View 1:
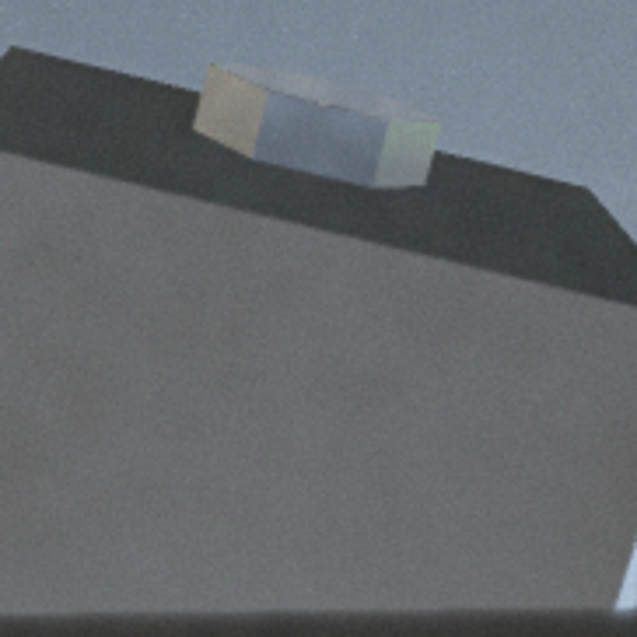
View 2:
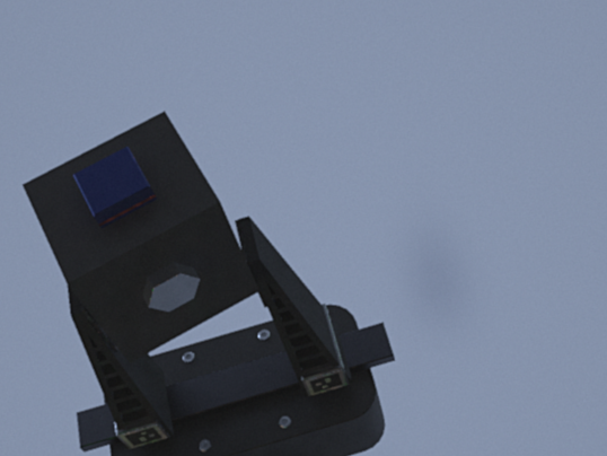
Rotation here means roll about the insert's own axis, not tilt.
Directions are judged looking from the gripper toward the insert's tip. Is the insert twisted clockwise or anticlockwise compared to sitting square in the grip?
clockwise
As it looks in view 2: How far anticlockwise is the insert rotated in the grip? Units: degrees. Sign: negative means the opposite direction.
15
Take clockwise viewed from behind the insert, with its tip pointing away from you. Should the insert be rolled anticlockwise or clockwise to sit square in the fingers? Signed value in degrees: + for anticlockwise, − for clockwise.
15
